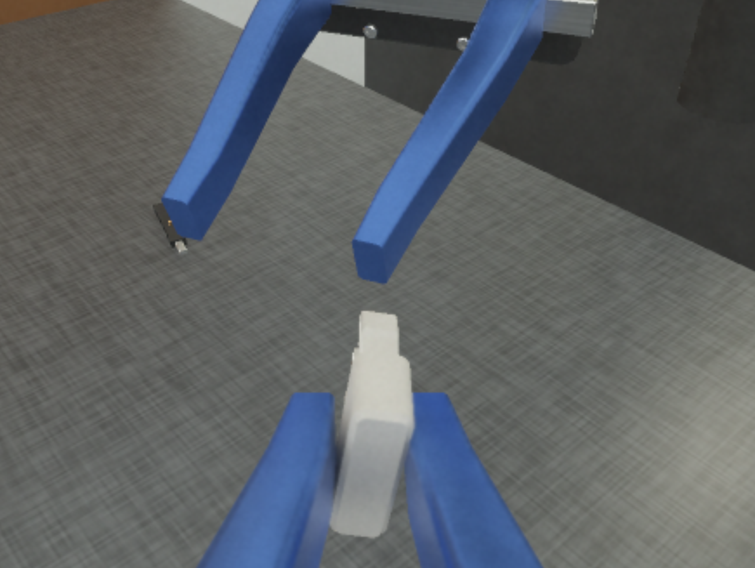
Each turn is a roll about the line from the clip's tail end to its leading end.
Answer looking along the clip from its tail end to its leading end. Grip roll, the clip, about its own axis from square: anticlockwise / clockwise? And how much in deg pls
9.6° clockwise
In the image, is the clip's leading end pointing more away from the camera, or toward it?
away
